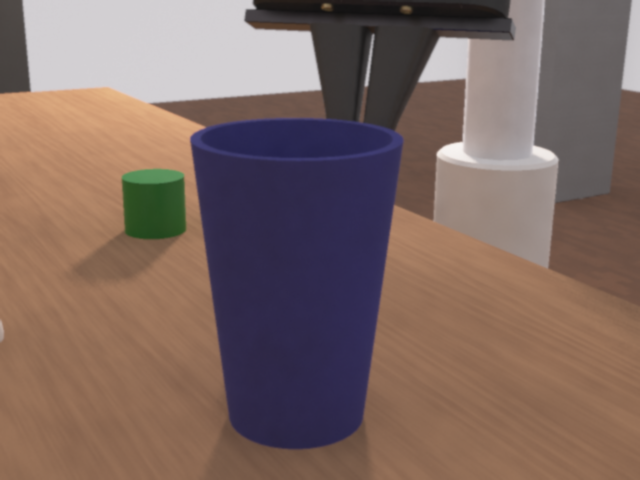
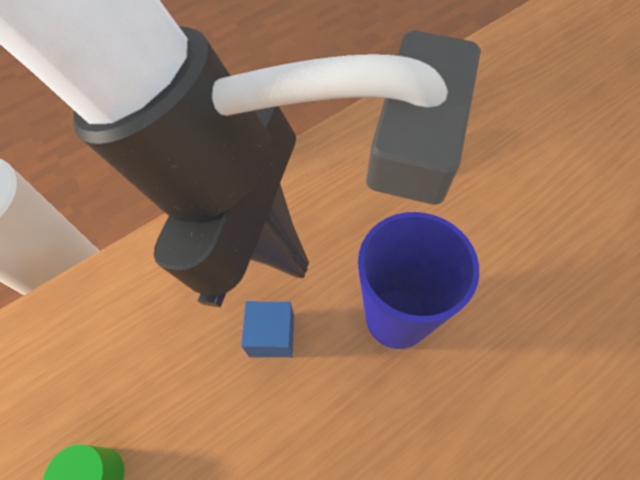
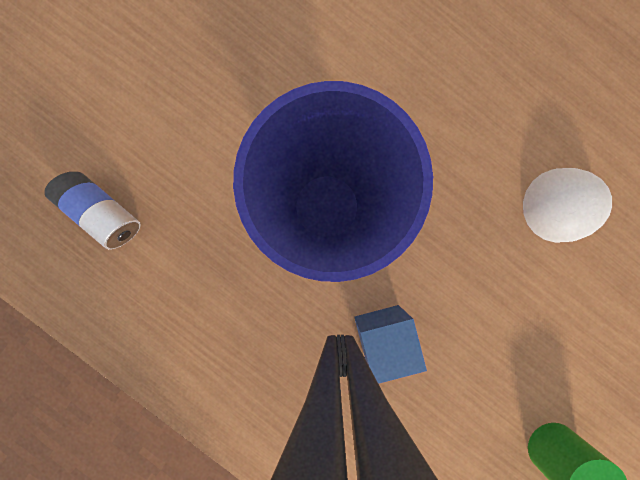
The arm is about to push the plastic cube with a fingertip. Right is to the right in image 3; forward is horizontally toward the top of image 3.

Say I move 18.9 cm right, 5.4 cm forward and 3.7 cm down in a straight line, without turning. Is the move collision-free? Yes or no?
Yes
